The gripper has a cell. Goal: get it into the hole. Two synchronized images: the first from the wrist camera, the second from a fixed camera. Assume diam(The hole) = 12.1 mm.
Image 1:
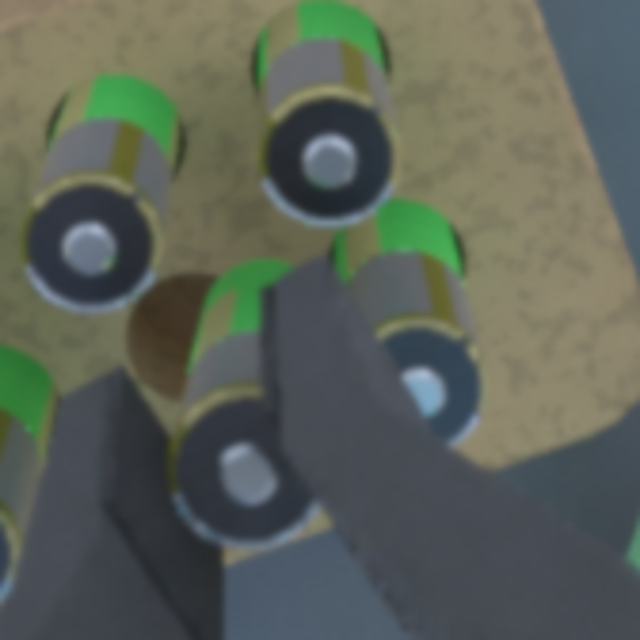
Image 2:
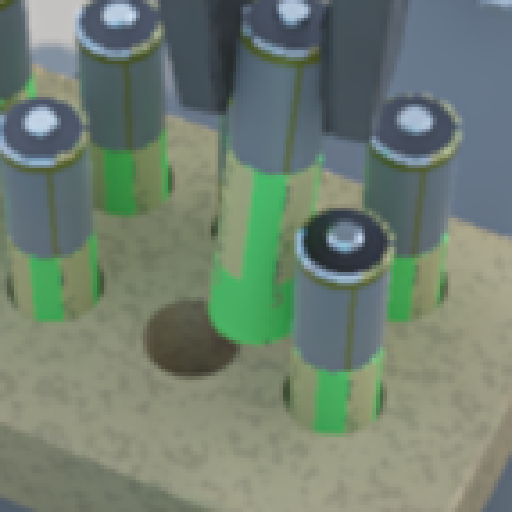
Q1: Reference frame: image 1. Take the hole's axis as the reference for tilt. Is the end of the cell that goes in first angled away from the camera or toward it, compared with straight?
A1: away

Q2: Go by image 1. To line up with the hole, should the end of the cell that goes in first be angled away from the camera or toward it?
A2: toward

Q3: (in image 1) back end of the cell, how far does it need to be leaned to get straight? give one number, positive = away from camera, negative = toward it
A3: +7°

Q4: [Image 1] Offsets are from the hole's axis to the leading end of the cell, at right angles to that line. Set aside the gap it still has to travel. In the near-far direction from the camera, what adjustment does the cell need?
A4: Move it farther from the camera.

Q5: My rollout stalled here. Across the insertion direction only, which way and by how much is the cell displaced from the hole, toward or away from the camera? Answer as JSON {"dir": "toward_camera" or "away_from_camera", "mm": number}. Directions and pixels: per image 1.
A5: {"dir": "toward_camera", "mm": 4.5}

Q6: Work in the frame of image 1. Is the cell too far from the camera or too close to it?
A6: Too close to the camera, by 4.5 mm.

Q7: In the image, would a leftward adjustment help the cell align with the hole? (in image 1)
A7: Yes

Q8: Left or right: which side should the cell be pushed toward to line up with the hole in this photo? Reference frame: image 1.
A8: left

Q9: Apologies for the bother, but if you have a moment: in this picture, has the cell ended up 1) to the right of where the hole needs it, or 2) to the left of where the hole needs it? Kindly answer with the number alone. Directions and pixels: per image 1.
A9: 1

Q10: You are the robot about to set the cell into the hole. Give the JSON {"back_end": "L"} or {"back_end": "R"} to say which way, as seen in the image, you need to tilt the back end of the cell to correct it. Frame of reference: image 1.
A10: {"back_end": "R"}

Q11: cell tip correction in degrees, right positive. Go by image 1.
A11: -2

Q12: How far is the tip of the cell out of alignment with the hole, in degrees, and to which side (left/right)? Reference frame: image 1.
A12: 2 degrees, right
